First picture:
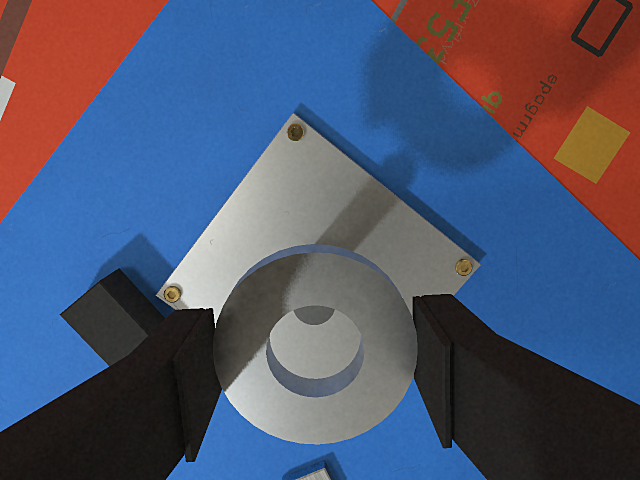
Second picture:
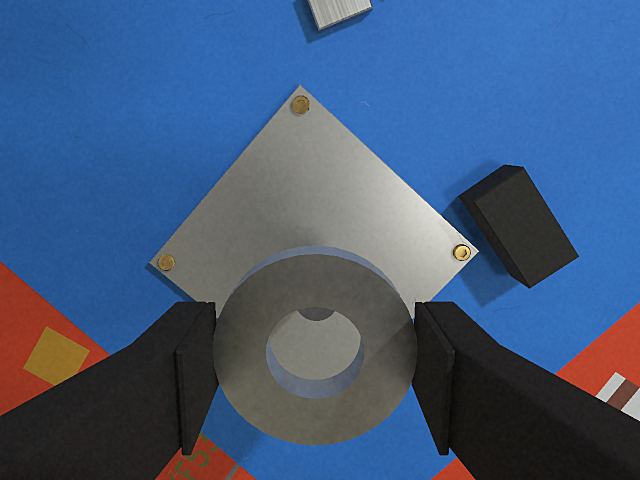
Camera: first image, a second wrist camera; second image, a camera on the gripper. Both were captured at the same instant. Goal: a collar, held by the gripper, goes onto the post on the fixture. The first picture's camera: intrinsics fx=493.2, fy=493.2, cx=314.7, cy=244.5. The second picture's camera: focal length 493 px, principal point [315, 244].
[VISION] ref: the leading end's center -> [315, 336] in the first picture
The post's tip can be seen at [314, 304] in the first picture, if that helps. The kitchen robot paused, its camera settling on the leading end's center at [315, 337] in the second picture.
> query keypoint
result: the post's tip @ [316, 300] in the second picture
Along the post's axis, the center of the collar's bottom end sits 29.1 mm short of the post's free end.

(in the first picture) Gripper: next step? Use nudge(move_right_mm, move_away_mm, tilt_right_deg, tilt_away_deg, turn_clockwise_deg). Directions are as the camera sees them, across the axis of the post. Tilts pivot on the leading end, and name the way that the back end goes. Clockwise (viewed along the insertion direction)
nudge(-0.4, 0.9, 0, 0, 0)
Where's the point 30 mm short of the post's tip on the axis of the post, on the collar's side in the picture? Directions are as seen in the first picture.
[313, 341]
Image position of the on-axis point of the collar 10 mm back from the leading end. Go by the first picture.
[315, 352]
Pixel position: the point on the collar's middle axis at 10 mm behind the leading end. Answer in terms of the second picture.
[315, 353]
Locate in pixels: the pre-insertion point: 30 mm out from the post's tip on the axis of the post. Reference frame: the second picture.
[316, 336]
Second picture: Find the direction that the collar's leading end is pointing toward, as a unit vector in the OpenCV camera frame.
[0.00, -0.21, 0.98]
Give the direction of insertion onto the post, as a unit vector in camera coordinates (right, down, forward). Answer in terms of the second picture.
[0.00, -0.20, 0.98]
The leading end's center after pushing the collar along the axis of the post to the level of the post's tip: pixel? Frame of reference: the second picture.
[315, 303]
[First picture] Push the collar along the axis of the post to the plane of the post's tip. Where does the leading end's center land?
[315, 302]
